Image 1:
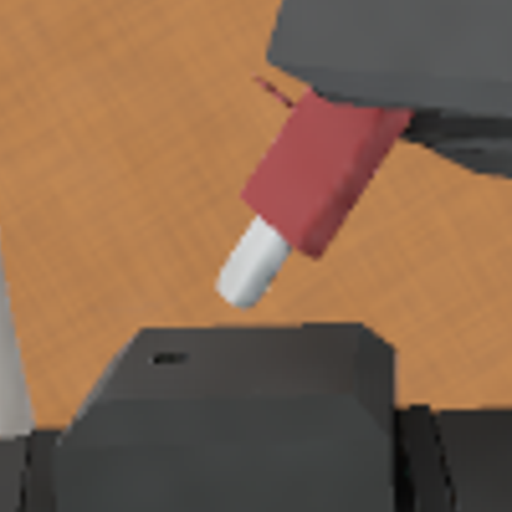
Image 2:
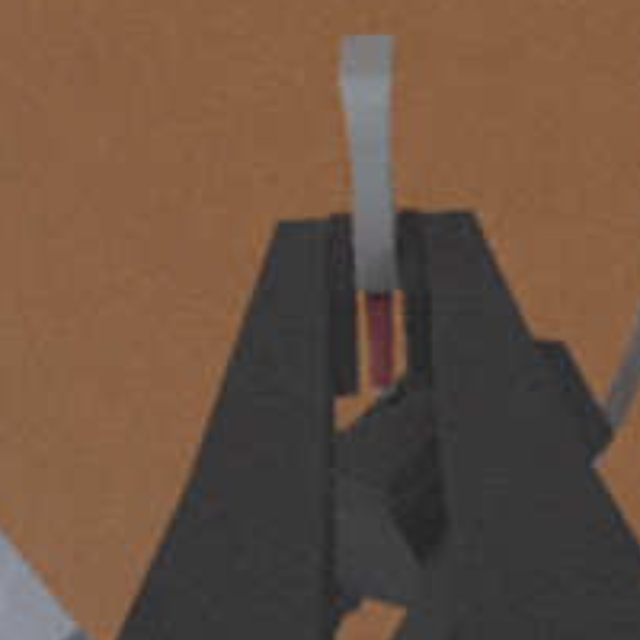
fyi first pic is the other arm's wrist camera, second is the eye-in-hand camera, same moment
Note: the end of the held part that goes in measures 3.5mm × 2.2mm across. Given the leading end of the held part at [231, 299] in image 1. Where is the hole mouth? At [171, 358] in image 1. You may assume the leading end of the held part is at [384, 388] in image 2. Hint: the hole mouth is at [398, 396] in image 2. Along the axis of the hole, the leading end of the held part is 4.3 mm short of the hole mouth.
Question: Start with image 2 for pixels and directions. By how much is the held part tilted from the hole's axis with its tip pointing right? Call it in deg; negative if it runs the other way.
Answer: -16

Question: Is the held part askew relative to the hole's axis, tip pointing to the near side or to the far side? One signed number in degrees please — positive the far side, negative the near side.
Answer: 31

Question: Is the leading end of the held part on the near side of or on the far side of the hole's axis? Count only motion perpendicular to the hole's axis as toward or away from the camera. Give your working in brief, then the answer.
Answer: Image 2: tip at [384, 388], hole at [398, 396]
Image 1: tip at [231, 299], hole at [171, 358]
Let g be the gap along the axis, d the offset away from image 2's camera, and s the offset to the right in image 2
s ≈ -0.9 mm
In image 2 it looks 1.5 mm out along the axis: 0.91 g + 0.42 d = 1.5
In image 1 it looks 4.0 mm across the axis (right is positive): -0.82 d + 0.58 s = 4.0
Solving: g = 4.2 mm, d = -5.5 mm
Answer: near side

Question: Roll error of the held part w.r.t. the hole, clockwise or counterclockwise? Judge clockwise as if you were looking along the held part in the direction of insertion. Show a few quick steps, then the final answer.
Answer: Across its tip, its midline runs from [377, 388] to [391, 388]
Matched to the hole, that would run from [378, 384] to [389, 392]
So it's rolled about 39° counterclockwise
Answer: counterclockwise
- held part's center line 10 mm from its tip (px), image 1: [316, 168]
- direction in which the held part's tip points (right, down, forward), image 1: [-0.54, 0.84, 0.07]
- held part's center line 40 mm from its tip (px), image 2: [370, 132]
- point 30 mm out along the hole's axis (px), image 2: [274, 182]
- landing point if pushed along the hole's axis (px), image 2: [401, 418]
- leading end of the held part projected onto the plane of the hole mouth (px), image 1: [234, 366]

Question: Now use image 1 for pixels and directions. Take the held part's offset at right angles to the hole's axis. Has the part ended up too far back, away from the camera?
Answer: No

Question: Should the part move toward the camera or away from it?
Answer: away
